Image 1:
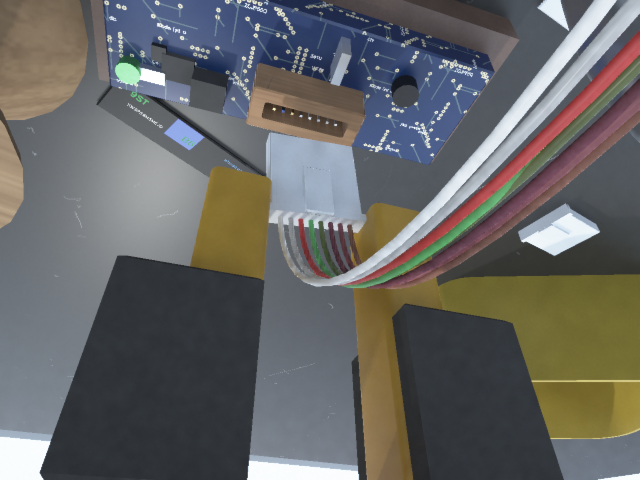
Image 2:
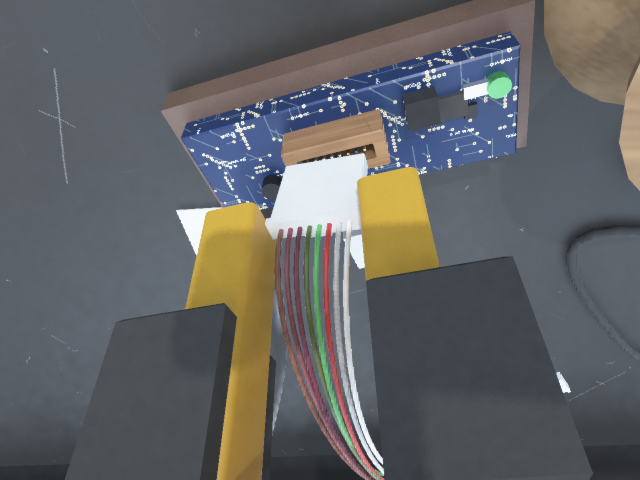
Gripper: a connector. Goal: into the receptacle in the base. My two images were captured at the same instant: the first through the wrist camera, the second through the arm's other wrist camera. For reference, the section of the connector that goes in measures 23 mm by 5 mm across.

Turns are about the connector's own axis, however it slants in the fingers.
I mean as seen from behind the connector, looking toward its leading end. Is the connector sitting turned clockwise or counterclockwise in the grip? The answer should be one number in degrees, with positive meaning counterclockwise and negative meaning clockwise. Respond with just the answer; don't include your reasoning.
0
